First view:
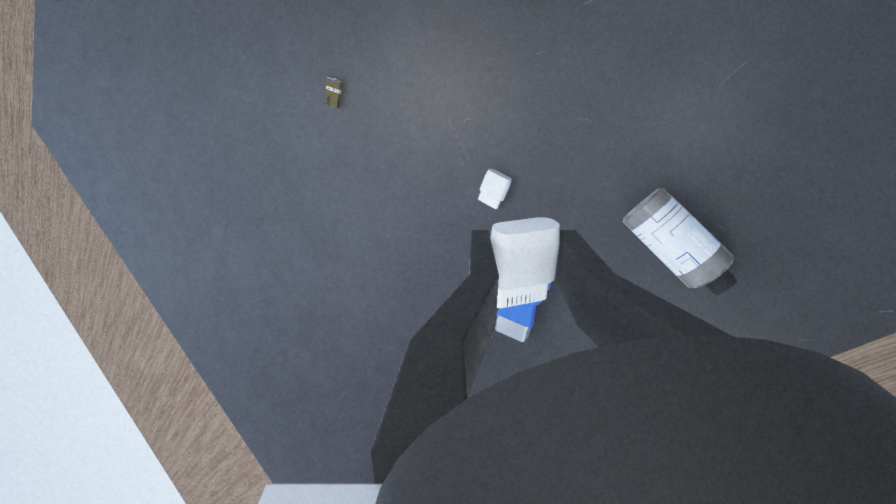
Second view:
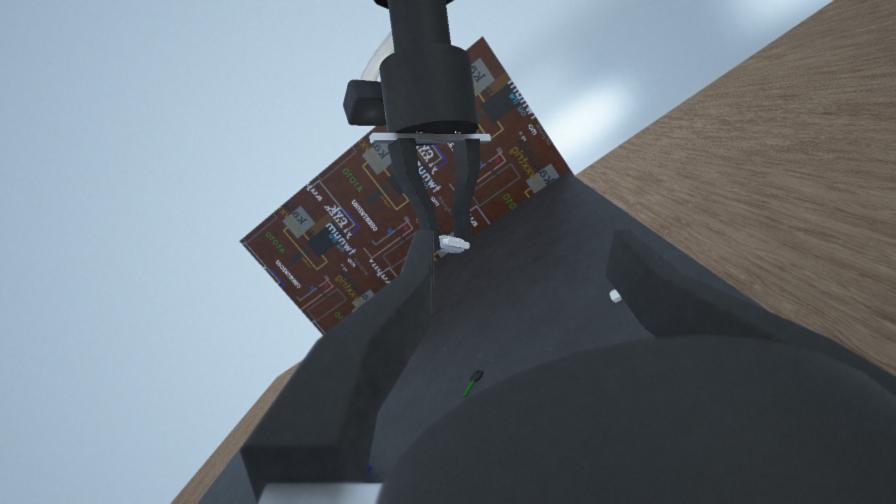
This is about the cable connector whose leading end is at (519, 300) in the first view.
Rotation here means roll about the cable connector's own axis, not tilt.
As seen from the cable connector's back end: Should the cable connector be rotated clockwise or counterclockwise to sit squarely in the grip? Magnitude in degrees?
17° clockwise
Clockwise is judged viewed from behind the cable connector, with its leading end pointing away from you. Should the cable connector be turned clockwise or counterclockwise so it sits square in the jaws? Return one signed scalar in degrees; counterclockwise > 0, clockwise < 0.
-17
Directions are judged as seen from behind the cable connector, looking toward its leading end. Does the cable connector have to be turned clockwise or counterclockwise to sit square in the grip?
clockwise
